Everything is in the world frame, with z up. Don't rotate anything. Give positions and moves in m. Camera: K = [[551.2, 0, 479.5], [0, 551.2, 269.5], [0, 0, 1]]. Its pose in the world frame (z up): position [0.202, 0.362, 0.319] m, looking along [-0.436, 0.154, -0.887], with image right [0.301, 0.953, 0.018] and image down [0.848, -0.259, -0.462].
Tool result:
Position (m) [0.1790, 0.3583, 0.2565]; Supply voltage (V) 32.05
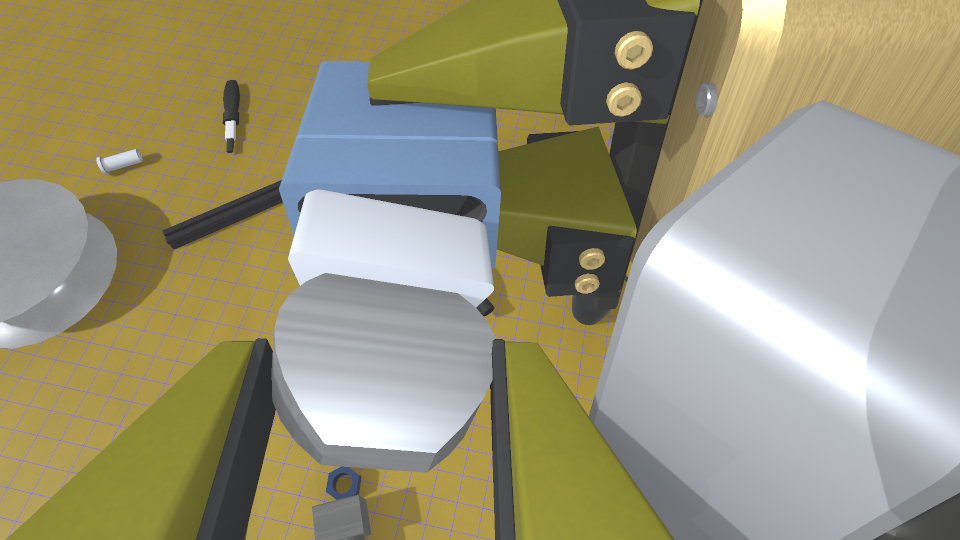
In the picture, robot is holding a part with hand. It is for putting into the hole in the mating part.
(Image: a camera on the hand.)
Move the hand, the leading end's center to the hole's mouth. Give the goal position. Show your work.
Now at [0.1790, 0.3583, 0.2565]
Move by [-0.0063, 0.0007, -0.0092]
x: 0.1790 - 0.0063 = 0.1727
y: 0.3583 + 0.0007 = 0.3590
z: 0.2565 - 0.0092 = 0.2473
Answer: [0.1727, 0.3590, 0.2473]
